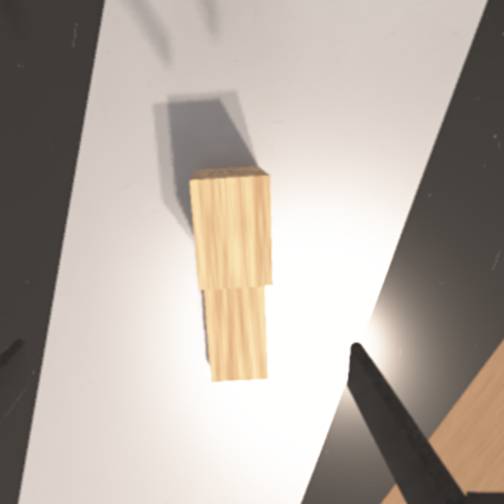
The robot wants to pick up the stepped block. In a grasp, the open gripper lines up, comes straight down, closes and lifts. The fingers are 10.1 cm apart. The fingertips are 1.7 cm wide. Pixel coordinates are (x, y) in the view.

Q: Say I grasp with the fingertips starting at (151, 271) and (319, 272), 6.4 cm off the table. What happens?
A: It's held firmly, and lifts cleanly.
